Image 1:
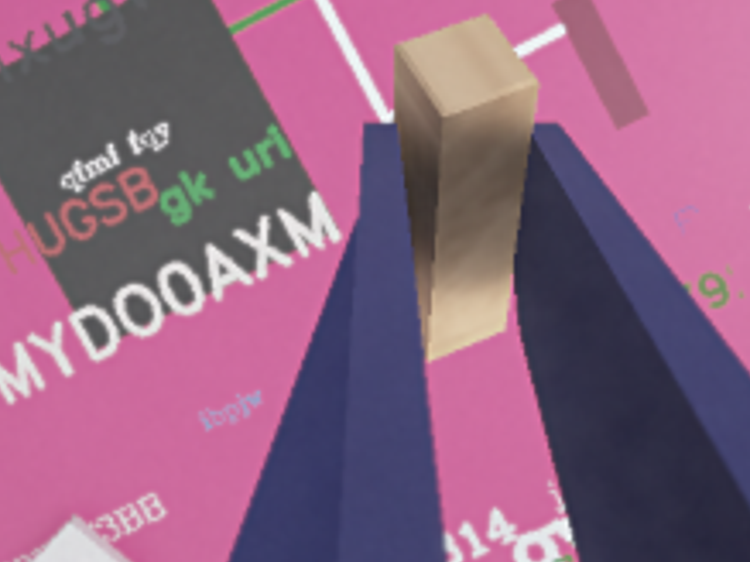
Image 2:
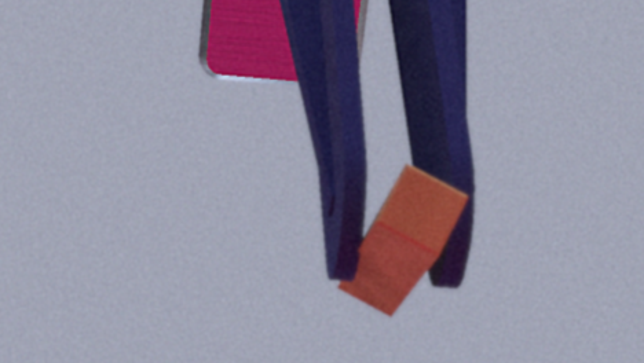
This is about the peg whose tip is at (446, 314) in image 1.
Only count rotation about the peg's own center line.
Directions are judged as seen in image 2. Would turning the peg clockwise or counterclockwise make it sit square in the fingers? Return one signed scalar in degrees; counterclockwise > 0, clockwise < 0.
25

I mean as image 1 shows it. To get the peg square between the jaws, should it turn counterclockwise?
No

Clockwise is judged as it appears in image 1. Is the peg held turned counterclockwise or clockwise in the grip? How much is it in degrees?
25 degrees counterclockwise
